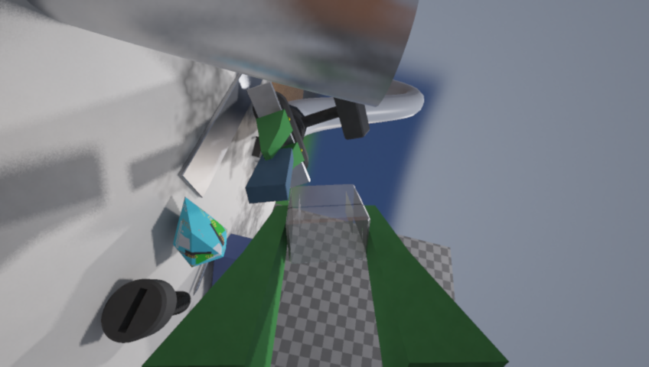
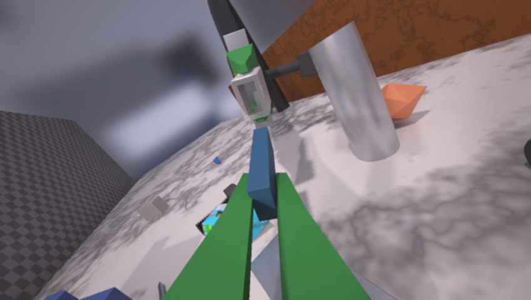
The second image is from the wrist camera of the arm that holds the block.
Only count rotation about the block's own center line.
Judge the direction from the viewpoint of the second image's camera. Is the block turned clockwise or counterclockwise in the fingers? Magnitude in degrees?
Counterclockwise, 14°
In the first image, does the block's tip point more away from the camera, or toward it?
Toward
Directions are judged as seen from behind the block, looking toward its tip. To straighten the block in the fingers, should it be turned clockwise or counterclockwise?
Clockwise
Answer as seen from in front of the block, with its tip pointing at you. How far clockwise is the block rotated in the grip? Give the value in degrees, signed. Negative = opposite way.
+14
